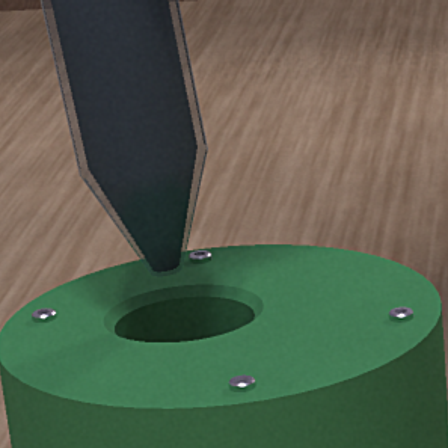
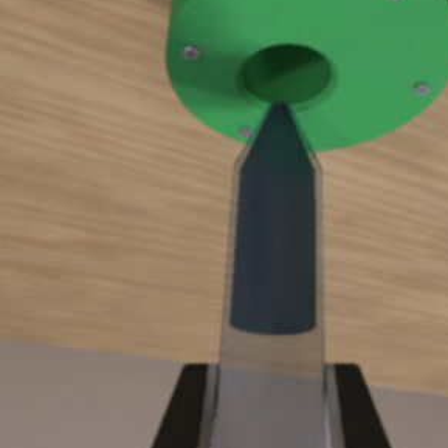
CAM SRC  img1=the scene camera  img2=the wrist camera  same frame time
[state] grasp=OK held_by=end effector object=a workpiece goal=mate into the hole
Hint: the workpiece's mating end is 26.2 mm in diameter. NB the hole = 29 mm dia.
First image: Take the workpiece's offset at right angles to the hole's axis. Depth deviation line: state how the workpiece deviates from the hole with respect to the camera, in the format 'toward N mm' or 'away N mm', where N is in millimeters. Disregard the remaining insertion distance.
away 2 mm
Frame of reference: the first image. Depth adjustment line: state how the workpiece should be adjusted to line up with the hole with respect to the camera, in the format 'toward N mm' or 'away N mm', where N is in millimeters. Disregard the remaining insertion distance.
toward 2 mm
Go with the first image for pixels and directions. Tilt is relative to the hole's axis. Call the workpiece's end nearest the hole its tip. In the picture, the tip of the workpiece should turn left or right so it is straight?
left
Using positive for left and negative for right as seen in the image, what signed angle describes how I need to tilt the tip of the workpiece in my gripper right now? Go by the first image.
5°
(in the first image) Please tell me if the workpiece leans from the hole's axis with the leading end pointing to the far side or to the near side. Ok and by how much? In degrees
1° to the near side
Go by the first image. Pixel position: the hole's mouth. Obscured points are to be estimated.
(183, 312)
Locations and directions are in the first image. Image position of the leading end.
(166, 270)
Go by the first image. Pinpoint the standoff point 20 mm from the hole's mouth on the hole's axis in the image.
(173, 220)
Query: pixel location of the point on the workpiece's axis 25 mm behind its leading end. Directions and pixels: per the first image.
(142, 154)
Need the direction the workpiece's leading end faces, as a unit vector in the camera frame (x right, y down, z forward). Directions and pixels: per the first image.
[0.16, 0.92, 0.37]
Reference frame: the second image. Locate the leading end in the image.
(279, 105)
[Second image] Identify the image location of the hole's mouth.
(286, 80)
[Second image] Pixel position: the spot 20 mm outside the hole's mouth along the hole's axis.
(288, 130)
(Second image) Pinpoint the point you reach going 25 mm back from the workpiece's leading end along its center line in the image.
(277, 175)
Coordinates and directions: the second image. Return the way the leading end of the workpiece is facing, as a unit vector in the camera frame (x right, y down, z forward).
[0.03, -0.87, 0.50]
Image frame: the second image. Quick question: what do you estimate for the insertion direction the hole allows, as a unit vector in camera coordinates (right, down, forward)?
[-0.02, -0.83, 0.56]
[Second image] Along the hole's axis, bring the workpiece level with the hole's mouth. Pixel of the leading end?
(279, 84)
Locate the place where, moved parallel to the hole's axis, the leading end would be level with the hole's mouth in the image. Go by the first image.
(171, 310)
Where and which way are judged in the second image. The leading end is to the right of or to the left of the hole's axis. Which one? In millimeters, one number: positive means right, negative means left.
-3
